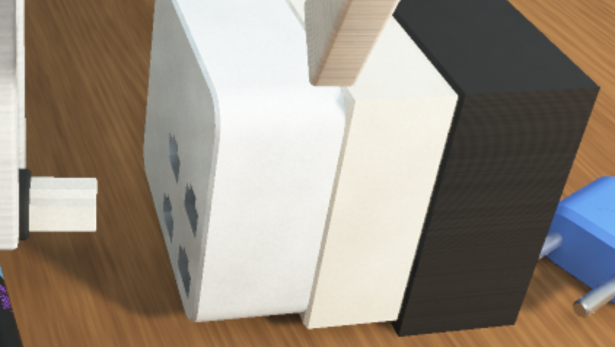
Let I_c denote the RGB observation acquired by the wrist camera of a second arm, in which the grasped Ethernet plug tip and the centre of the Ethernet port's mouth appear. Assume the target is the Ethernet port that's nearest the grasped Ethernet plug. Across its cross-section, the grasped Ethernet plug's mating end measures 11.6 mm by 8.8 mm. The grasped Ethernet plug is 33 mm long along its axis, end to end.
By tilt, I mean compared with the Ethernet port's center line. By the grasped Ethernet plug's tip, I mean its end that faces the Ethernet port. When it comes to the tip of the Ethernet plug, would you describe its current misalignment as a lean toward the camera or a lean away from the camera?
Toward
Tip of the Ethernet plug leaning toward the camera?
Yes
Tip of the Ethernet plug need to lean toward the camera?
No
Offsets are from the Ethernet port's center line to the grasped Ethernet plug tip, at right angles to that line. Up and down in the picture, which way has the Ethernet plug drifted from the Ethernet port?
Up
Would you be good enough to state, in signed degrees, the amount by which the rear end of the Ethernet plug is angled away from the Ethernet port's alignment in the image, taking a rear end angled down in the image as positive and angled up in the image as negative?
-4.1°
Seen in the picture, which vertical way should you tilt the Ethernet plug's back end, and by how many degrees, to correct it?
Down, 4.1°
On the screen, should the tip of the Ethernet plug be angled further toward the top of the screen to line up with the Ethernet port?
Yes
